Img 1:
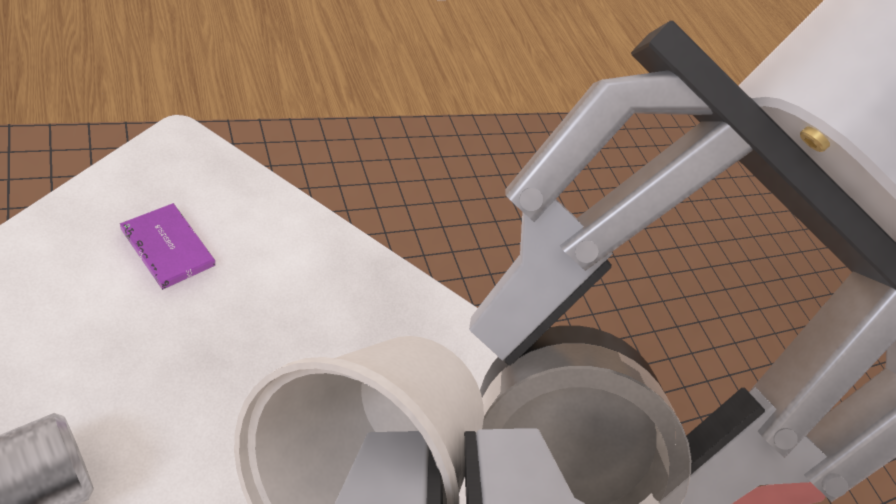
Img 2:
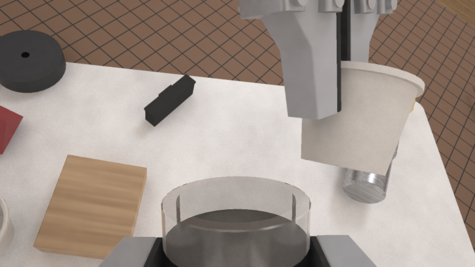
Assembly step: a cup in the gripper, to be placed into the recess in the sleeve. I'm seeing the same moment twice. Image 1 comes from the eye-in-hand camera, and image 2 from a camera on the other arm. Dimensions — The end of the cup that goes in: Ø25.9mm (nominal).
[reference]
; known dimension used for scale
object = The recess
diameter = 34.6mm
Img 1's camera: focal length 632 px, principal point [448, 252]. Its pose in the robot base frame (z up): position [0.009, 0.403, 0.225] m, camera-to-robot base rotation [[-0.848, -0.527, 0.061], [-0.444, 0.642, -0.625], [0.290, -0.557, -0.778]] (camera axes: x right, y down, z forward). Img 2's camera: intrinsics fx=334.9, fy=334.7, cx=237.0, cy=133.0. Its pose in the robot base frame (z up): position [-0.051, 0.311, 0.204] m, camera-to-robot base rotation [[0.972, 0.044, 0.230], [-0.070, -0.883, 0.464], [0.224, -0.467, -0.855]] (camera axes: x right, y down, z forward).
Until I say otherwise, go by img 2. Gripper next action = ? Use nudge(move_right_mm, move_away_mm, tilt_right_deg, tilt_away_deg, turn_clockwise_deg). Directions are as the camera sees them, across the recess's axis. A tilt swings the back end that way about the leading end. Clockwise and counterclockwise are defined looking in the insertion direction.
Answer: nudge(-31.5, -14.7, -10, -14, 0)
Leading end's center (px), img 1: [419, 401]
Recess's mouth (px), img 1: [579, 468]
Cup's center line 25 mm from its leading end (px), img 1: [348, 471]
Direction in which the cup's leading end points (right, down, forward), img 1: [0.39, -0.21, 0.90]
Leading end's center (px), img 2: [341, 166]
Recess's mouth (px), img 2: [236, 197]
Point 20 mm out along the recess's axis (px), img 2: [235, 130]
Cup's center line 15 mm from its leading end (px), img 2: [350, 120]
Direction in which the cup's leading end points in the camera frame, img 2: [-0.20, 0.98, -0.04]
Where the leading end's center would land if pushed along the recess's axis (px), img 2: [340, 186]
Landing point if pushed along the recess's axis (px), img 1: [423, 386]
